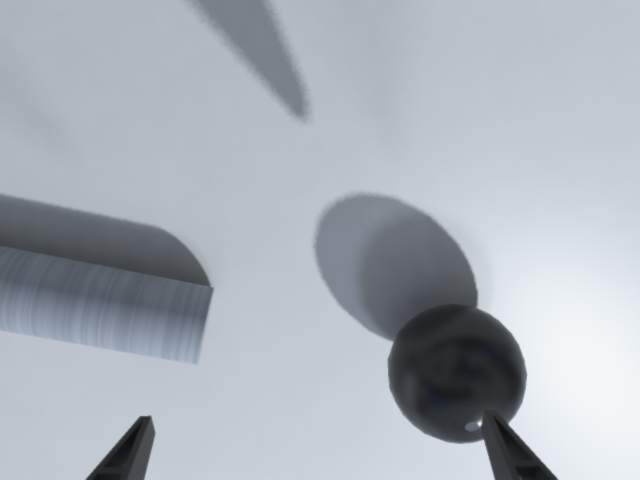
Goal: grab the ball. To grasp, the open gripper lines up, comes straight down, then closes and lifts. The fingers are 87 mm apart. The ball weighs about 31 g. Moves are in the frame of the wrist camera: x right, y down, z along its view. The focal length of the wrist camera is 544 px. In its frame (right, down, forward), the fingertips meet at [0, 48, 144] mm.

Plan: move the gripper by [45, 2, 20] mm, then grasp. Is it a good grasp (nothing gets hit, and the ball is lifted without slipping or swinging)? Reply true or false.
false

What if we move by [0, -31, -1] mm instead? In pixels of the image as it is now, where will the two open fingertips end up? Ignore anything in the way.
[152, 308] and [483, 303]

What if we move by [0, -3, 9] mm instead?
[163, 401] and [472, 396]

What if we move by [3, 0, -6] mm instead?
[156, 433] and [500, 427]

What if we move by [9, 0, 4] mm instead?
[189, 420] and [510, 414]
